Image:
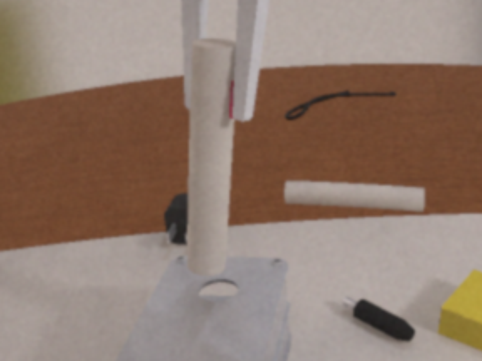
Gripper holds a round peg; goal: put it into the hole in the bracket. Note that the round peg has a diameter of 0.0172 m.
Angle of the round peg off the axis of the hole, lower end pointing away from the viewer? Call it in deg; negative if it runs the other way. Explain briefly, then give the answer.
If it were straight, the round peg would be seen about 60° from end-on
It's seen about 56° from end-on
Its top leans 60 - 56 = 4° toward the viewer, so its lower end points away from the viewer
Final answer: 4

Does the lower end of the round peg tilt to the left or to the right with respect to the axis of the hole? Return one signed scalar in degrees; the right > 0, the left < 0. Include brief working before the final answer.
Lower end at (206, 265)
50 mm back along its center line: (210, 164)
If it were straight, that would be at (192, 163)
The difference has a component of 17.3 px to the right
At about 2.44 px/mm, that's 17.3 / 2.44 = 7.1 mm
Its top leans asin(7.1 / 50) = 8° that way, so its lower end points to the left
Final answer: -8

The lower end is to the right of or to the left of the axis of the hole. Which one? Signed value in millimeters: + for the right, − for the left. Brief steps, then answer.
Lower end at (206, 265), hole at (218, 289)
Gap along the axis ≈ 10.3 mm
Pushed straight in, it lands at (208, 284)
Its miss has a component of 8.5 px to the left
Scale that way ≈ 2.18 px/mm
Offset = 8.5 / 2.18 = 3.9 mm
Final answer: -3.9

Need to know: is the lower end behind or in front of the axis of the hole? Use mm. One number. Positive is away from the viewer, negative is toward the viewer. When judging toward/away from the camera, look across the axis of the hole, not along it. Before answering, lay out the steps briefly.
Lower end at (206, 265), hole at (218, 289)
Gap along the axis ≈ 10.3 mm
Pushed straight in, it lands at (208, 284)
Its miss has a component of 6.9 px away from the viewer
Scale that way ≈ 1.17 px/mm
Offset = 6.9 / 1.17 = 5.9 mm
Final answer: 5.9
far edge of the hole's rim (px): (216, 279)
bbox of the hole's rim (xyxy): [198, 279, 238, 301]
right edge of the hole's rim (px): (238, 287)
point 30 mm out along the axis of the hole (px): (210, 231)
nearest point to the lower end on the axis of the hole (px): (215, 270)
